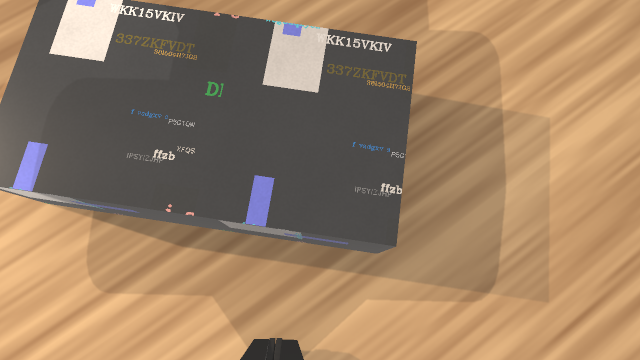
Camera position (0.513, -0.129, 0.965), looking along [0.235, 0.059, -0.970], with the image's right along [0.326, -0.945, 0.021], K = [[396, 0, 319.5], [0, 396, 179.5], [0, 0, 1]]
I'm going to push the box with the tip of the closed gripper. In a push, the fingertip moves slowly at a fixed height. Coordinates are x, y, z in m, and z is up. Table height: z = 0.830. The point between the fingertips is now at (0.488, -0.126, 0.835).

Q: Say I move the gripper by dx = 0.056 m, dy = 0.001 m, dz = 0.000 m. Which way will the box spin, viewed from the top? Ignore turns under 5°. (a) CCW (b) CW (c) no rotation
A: a

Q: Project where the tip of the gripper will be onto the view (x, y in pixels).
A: (331, 184)

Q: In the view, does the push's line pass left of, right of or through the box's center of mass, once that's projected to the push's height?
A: Right of it

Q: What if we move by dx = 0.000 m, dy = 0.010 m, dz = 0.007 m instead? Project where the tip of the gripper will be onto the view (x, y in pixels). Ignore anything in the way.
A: (240, 346)
